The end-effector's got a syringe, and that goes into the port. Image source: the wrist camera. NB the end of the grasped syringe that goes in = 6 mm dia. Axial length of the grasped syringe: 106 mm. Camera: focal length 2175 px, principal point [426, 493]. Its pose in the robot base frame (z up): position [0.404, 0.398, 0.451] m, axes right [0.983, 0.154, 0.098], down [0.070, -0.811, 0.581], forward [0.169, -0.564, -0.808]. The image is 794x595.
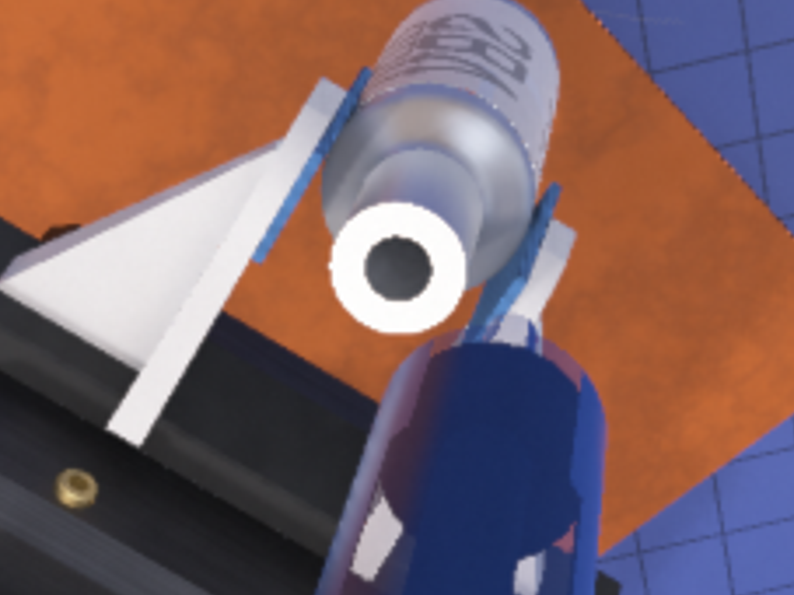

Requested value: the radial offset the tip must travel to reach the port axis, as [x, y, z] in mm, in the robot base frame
[-12.3, -3.6, -2.3]
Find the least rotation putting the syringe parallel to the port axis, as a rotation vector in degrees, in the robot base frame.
[0, 0, 0]
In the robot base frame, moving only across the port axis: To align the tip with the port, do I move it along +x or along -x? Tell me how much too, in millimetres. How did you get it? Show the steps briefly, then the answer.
Move right ≈ -12.1 mm, along [0.96, -0.09, 0.25]
Move to the far side ≈ 4.8 mm, along [-0.13, -0.98, 0.14]
x: -12.1 × 0.96 + 4.8 × -0.13 = -12.2 mm
So: 12.2 mm -x
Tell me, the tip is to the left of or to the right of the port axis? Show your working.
Tip at [511, 337], port at [398, 269]
Gap along the axis ≈ 22.9 mm
Pushed straight in, it lands at [527, 260]
Its miss has a component of 121.6 px right
Scale that way ≈ 10.04 px/mm
Offset = 121.6 / 10.04 = 12.1 mm
So: Right
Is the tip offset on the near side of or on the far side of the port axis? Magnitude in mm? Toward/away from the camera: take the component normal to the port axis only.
4.8 mm to the near side
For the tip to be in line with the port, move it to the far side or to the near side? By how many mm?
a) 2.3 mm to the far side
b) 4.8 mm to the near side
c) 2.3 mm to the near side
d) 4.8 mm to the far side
d
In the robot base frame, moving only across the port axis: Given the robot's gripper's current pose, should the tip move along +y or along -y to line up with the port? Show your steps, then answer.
Move right ≈ -12.1 mm, along [0.96, -0.09, 0.25]
Move to the far side ≈ 4.8 mm, along [-0.13, -0.98, 0.14]
y: -12.1 × -0.09 + 4.8 × -0.98 = -3.6 mm
So: -y
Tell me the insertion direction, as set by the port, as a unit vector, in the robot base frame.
[0.23, -0.17, -0.96]
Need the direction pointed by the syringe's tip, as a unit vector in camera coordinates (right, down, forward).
[0.11, -0.40, 0.91]
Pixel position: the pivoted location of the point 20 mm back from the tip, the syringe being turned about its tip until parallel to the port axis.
[494, 420]
